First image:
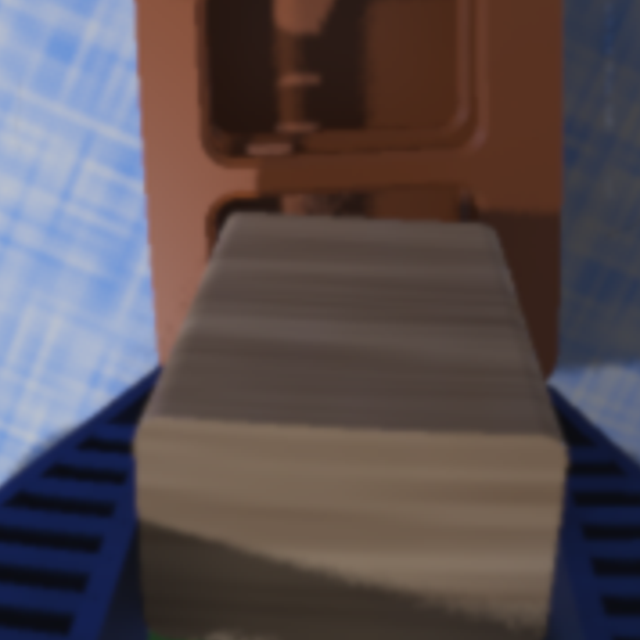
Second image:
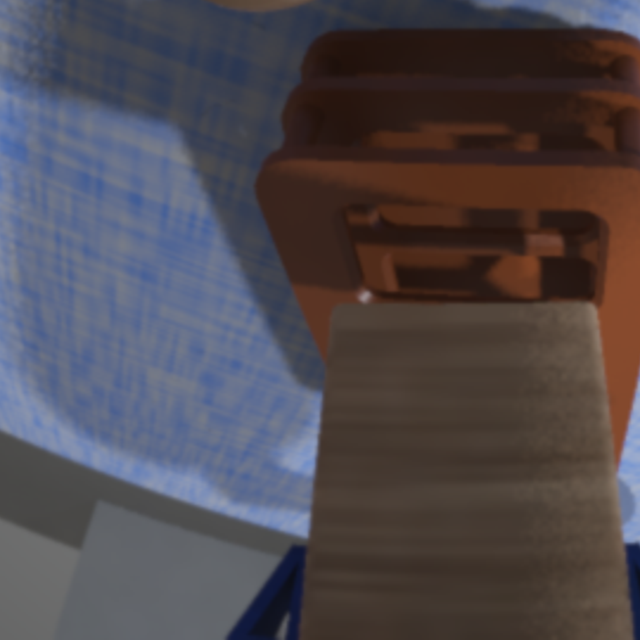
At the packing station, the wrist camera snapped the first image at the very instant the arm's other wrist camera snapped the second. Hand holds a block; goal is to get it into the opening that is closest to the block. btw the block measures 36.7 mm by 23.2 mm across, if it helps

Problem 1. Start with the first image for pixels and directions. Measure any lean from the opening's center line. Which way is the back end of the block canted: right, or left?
It's canted left.
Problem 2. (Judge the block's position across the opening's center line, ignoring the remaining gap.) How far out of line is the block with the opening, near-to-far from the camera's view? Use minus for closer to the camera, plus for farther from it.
-1.6 mm
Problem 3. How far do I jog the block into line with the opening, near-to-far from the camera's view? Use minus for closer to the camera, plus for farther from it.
+1.6 mm
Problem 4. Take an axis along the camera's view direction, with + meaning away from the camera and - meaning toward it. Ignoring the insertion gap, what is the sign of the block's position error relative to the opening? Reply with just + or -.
-
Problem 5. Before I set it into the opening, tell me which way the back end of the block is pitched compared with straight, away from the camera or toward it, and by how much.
Toward the camera by 2°
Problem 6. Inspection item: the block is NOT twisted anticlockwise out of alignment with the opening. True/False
True
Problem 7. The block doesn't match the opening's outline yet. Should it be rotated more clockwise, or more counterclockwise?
It should be rotated more counterclockwise.
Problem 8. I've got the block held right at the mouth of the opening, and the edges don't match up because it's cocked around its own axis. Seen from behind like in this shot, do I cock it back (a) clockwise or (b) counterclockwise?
b
